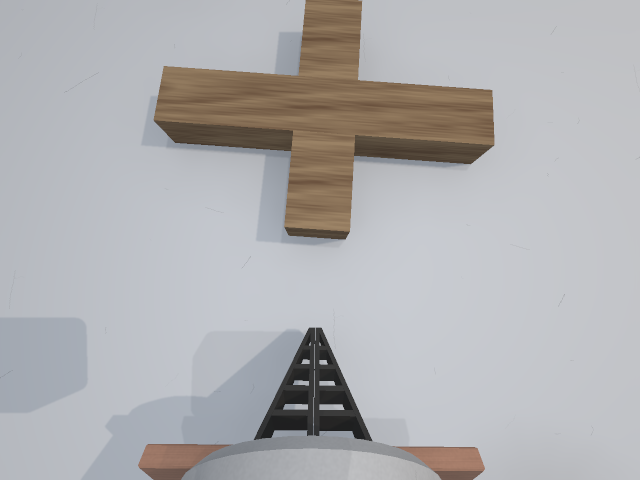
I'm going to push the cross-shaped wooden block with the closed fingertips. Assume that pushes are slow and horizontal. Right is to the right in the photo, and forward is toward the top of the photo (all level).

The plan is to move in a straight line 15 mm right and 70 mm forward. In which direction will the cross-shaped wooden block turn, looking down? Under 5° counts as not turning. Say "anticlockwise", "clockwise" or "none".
anticlockwise

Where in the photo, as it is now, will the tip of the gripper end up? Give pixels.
(344, 184)

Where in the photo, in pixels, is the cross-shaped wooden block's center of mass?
(325, 117)

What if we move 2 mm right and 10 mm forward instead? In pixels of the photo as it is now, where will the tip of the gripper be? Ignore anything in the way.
(319, 309)

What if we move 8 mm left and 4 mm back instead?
(298, 341)

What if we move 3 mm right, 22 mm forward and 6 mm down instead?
(320, 283)
